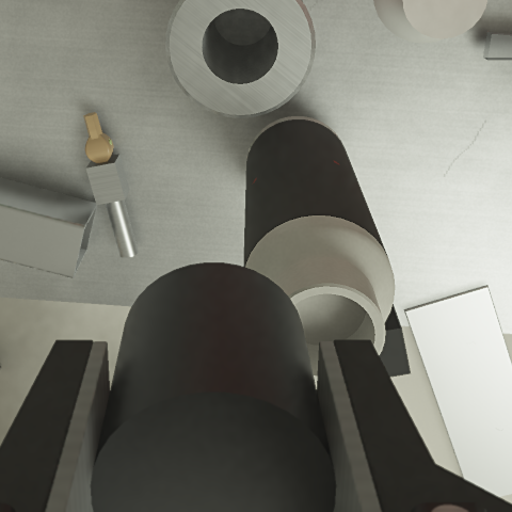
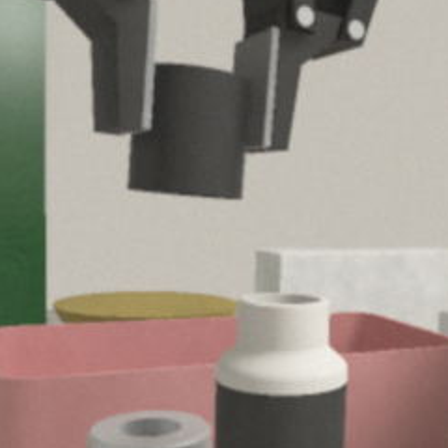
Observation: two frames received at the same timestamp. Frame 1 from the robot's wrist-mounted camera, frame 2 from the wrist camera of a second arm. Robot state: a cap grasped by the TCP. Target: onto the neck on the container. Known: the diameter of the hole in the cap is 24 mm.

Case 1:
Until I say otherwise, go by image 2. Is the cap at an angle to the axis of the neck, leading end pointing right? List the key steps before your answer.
Leading end at (185, 195)
20 mm back along its center line: (191, 114)
If it were straight, that would be at (187, 114)
The difference has a component of 4.1 px right
At about 4.1 px/mm, that's 4.1 / 4.1 = 1.0 mm
Its back end leans asin(1.0 / 20) = 3° that way, so its leading end points left
So: no

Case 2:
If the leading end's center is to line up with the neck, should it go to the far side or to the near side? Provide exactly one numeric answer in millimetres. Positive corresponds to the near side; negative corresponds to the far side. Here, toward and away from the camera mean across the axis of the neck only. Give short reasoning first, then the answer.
Image 2: leading end at (185, 195), neck at (284, 298)
Image 1: leading end at (213, 342), neck at (326, 336)
Let g be the gap along the axis, d the offset away from image 2's camera, and s the offset to the right in image 2
s ≈ -25.3 mm
In image 2 it looks 25.4 mm out along the axis: 0.99 g + 0.14 d + 0.01 s = 25.4
In image 1 it looks -1.4 mm out along the axis: 0.57 g - 0.67 d + 0.48 s = -1.4
Solving: g = 25.2 mm, d = 5.4 mm
So: 5.4

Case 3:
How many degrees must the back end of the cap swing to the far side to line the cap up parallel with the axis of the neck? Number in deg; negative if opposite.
-1
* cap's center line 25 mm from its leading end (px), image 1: (213, 464)
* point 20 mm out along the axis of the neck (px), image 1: (338, 405)
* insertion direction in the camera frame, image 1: [0.06, -0.30, 0.95]
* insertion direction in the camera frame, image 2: [-0.04, 0.99, 0.10]
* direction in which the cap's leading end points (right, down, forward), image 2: [-0.09, 0.99, 0.07]
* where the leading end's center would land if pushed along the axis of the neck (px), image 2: (183, 293)
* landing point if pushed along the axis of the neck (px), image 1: (220, 264)
